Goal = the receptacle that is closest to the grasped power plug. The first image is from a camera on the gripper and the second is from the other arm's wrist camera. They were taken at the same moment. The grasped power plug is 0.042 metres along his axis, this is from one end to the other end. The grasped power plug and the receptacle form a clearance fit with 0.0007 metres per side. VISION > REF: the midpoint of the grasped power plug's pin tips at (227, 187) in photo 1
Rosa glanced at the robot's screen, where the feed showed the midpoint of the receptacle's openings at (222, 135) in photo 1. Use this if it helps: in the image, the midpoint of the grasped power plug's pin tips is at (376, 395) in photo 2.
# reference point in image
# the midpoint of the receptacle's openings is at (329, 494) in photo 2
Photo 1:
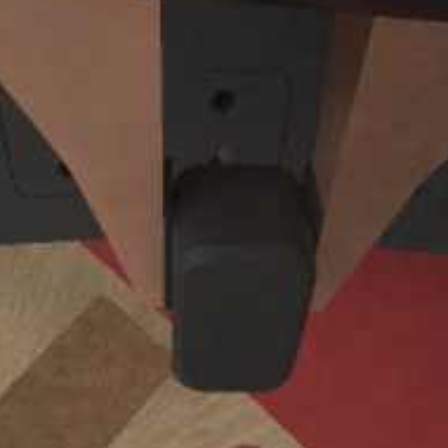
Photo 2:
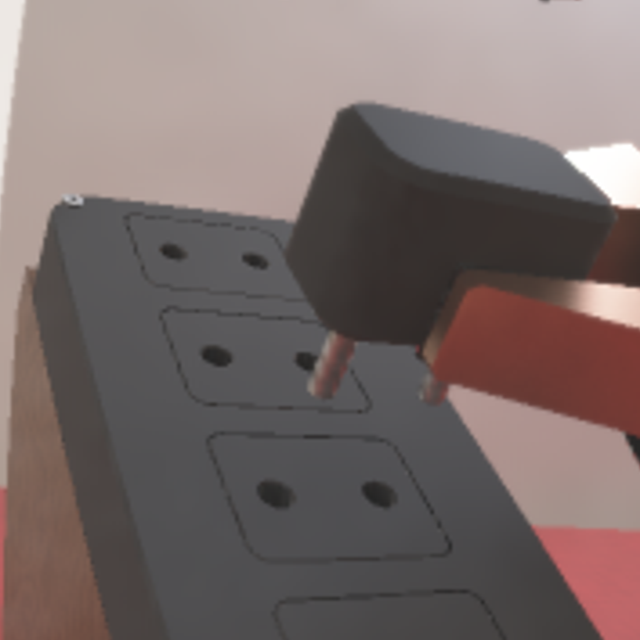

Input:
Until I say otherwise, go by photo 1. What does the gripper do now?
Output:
It's lined up and straight, so push it straight in.
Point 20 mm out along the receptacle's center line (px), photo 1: (227, 186)
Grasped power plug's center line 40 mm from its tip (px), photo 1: (238, 327)
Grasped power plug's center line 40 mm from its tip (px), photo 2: (482, 163)
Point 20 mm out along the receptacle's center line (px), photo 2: (373, 399)
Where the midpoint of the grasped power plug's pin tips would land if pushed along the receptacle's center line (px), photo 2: (330, 493)
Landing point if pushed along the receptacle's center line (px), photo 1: (222, 135)
